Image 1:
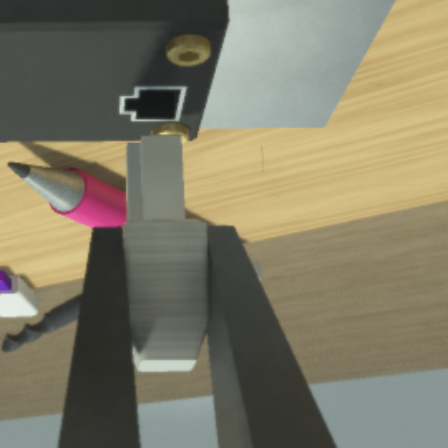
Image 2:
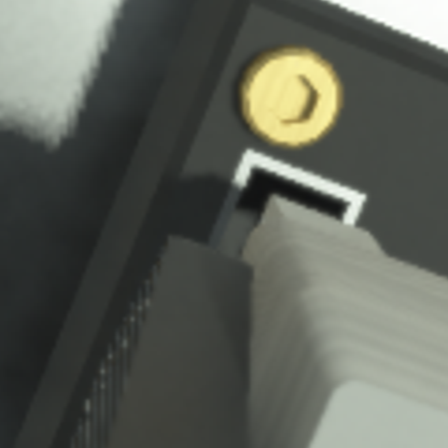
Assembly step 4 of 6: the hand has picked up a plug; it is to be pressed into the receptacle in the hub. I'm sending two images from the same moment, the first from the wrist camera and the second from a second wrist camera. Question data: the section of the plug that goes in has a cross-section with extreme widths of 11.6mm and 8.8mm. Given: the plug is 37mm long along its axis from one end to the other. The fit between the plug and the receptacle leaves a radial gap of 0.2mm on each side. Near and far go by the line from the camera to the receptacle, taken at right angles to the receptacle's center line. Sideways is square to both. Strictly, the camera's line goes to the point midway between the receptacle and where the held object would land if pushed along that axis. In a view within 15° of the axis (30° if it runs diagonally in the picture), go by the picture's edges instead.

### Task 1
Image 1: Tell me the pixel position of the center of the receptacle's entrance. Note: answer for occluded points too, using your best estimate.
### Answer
[157, 104]
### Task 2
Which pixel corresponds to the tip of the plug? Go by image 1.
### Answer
[158, 148]
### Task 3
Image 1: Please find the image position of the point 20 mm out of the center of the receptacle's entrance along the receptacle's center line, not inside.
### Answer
[161, 215]
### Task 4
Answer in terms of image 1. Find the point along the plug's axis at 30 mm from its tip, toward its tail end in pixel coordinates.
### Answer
[164, 322]
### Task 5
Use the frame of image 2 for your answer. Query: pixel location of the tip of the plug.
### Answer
[284, 296]
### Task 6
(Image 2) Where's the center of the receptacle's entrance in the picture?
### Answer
[267, 265]
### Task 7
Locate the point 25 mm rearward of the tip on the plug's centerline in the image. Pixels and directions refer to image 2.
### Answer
[345, 417]
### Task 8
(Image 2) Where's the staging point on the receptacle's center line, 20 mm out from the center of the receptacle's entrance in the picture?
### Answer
[309, 349]
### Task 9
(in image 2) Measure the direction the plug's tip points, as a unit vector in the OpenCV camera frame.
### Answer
[-0.21, -0.25, 0.94]
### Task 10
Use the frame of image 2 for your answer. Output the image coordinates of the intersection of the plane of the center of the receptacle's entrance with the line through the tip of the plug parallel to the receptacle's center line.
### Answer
[268, 265]
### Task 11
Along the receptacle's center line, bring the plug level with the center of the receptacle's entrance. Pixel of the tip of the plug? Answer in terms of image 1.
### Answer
[157, 104]
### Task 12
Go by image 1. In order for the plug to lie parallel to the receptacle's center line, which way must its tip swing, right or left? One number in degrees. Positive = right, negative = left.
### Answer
0
